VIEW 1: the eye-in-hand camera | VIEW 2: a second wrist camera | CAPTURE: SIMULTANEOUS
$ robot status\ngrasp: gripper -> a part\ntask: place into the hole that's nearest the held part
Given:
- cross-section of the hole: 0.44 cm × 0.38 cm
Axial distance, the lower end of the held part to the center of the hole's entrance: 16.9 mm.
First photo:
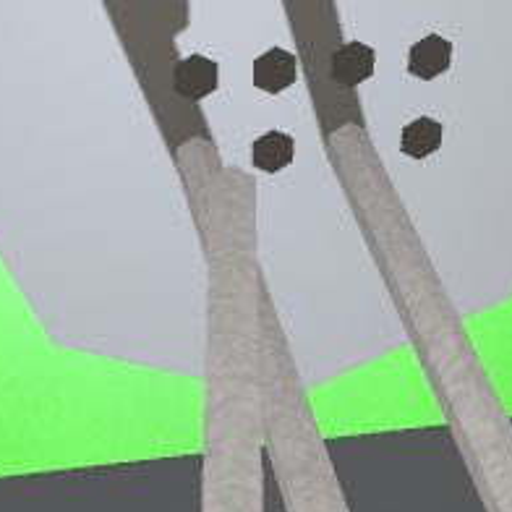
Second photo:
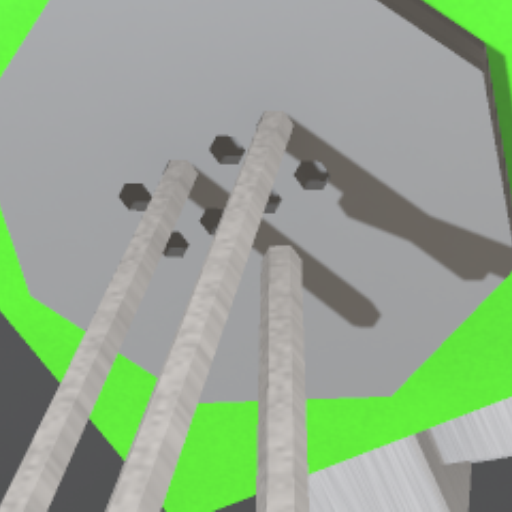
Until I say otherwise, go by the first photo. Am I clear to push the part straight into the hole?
Not yet. Tilt the part's tail end 9° right and 7° farther from the camera, pivoting on its leading end. Move the part 0.8 mm closer to the camera. Then slide it straight in.
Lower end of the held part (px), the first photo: (232, 187)
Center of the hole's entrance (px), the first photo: (195, 77)
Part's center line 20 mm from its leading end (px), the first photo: (232, 321)
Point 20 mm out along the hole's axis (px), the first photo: (240, 199)
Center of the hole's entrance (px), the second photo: (312, 175)
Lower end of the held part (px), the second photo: (281, 259)
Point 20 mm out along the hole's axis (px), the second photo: (279, 284)
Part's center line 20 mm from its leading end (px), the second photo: (281, 388)
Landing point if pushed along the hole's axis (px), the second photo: (308, 170)
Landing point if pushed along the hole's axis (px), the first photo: (195, 86)
